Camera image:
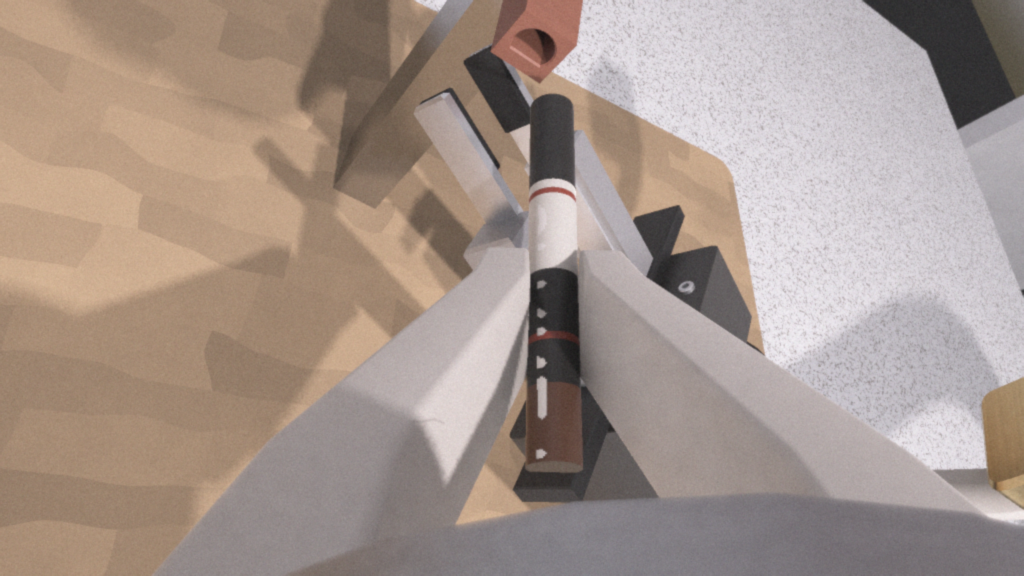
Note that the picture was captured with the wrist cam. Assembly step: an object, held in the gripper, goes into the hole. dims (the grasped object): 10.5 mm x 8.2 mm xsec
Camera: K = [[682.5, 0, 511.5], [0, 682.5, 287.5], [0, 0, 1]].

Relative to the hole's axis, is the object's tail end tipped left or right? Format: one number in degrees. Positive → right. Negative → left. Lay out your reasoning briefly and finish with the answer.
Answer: Tip at [551, 109]
50 mm back along its center line: [553, 292]
If it were straight, that would be at [525, 280]
The difference has a component of 30.2 px right
At about 4.89 px/mm, that's 30.2 / 4.89 = 6.2 mm
Its tail end leans asin(6.2 / 50) = 7° that way, so its tip points left
Answer: 7
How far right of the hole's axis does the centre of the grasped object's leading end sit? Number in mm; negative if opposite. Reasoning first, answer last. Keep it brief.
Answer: Tip at [551, 109], hole at [533, 48]
Gap along the axis ≈ 12.5 mm
Pushed straight in, it lands at [557, 74]
Its miss has a component of 28.2 px right
Scale that way ≈ 4.05 px/mm
Offset = 28.2 / 4.05 = 7.0 mm
Answer: 7.0
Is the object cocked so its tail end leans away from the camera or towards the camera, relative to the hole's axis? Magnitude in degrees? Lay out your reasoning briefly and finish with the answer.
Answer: If it were straight, the object would be seen about 43° from end-on
It's seen about 47° from end-on
Its tail end leans 47 - 43 = 4° away from the camera, so its tip points towards the camera
Answer: 4 degrees away
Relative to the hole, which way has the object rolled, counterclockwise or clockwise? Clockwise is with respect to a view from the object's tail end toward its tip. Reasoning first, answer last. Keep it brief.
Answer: Across its tip, its midline runs from [530, 108] to [573, 109]
Matched to the hole, that would run from [534, 100] to [568, 117]
So it's rolled about 33° counterclockwise
Answer: Counterclockwise
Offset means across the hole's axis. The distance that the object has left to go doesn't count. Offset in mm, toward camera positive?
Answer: -6.4 mm
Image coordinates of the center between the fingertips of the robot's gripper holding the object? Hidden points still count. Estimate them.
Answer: [552, 299]
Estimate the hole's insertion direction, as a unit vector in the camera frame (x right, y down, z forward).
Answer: [0.14, -0.83, 0.54]
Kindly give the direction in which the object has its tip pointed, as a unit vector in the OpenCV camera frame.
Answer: [0.02, -0.88, 0.47]
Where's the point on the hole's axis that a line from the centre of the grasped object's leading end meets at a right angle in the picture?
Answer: [526, 83]
